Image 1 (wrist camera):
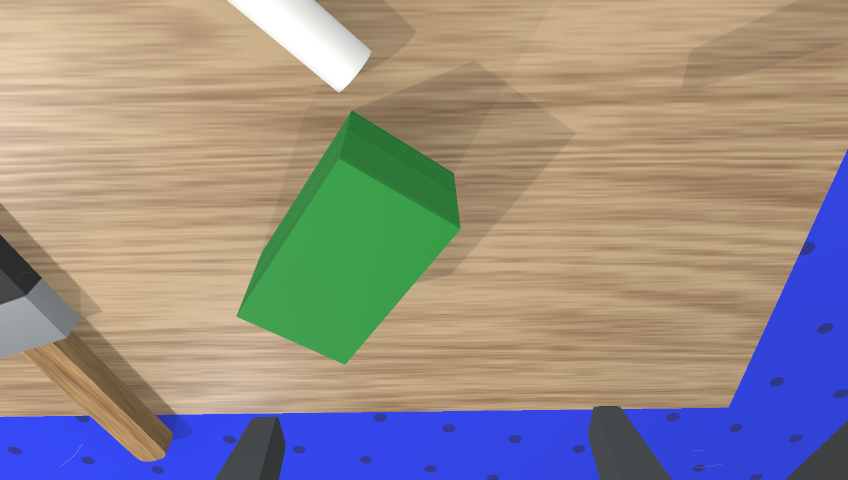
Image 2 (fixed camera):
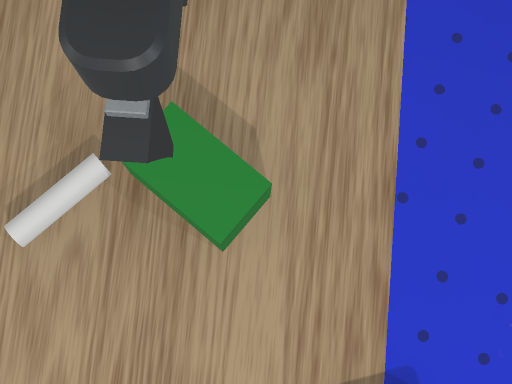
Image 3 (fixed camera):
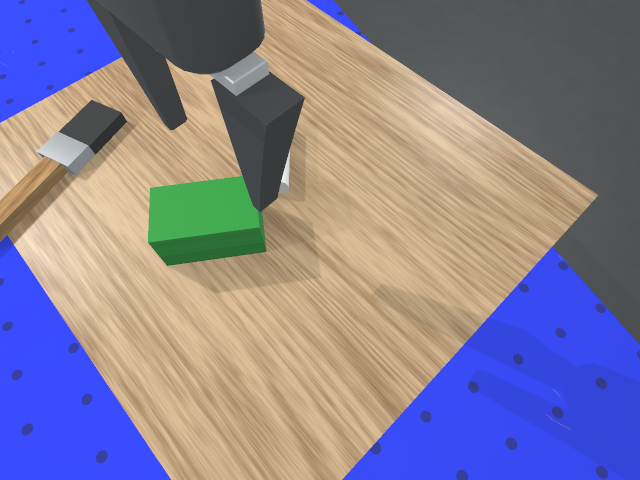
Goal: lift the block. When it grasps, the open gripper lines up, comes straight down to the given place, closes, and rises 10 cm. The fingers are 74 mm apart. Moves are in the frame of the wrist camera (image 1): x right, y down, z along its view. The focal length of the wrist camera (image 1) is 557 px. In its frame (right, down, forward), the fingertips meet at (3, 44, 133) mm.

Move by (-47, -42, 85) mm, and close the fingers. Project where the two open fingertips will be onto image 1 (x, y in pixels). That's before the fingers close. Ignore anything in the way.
(218, 249) and (406, 243)

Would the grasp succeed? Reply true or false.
false
